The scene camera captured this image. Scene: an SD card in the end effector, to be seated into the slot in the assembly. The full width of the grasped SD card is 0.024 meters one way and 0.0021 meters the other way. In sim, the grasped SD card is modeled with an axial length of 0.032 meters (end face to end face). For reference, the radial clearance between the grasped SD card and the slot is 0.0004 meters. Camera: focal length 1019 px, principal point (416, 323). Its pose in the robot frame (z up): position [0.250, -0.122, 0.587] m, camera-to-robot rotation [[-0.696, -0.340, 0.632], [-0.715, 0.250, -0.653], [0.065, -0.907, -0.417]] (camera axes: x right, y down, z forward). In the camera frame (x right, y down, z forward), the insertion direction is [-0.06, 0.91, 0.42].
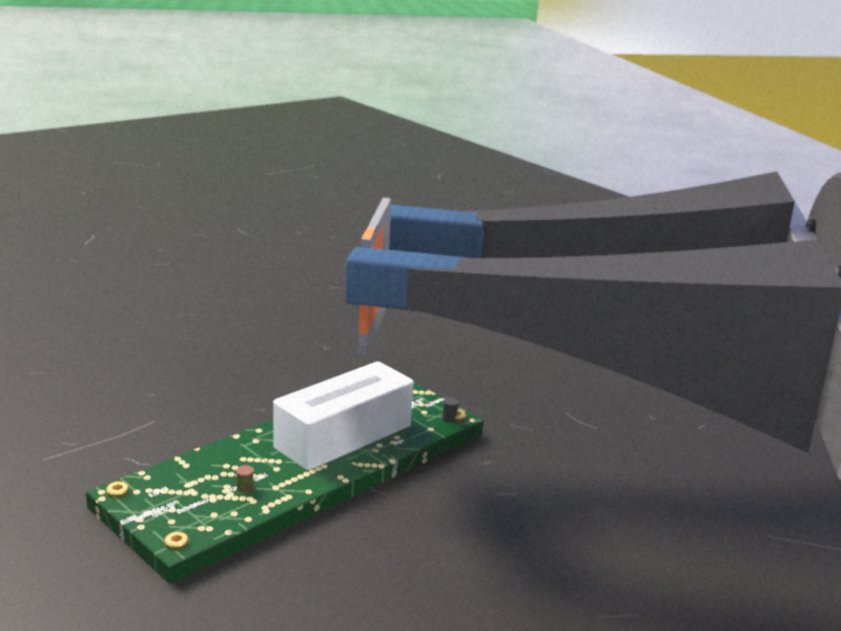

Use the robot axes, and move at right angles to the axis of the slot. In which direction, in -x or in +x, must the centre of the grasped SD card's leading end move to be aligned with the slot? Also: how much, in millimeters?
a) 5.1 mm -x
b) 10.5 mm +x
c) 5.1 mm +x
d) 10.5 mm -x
c
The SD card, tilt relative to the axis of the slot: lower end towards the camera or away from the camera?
away
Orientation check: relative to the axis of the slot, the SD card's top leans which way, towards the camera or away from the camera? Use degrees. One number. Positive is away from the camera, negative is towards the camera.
-6
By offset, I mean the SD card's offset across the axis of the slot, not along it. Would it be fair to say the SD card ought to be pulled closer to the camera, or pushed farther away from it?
pushed
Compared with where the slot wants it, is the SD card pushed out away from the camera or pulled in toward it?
Pulled in
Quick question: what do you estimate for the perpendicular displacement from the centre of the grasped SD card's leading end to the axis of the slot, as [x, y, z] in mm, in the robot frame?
[5.1, 3.9, 0.0]
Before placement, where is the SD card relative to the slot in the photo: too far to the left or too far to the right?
It's too far to the right.
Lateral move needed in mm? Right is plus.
-6.4 mm
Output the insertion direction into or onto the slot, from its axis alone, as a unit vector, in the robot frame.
[0.00, 0.00, -1.00]
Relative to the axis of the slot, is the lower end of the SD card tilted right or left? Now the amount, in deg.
1 degree right
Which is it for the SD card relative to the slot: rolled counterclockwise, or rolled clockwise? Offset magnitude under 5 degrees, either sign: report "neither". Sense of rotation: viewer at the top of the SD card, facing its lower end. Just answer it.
counterclockwise
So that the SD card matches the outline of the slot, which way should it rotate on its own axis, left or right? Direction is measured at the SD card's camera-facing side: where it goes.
left
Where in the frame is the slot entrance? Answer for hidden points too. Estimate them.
(345, 390)
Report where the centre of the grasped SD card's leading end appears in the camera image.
(372, 330)
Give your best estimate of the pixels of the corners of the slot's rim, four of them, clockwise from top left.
(305, 402), (376, 374), (384, 378), (312, 406)
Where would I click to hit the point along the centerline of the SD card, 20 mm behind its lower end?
(375, 261)
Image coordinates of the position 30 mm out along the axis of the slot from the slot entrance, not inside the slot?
(349, 285)
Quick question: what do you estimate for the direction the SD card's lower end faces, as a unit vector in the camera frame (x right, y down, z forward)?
[-0.05, 0.86, 0.51]
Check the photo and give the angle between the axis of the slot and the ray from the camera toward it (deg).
61
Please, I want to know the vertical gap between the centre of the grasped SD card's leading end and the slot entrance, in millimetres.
18.2
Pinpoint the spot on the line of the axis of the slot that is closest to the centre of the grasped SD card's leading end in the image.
(348, 327)
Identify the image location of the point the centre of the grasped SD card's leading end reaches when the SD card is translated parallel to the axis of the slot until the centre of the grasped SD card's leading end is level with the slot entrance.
(369, 393)
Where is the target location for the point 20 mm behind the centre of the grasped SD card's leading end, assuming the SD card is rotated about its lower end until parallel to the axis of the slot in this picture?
(376, 258)
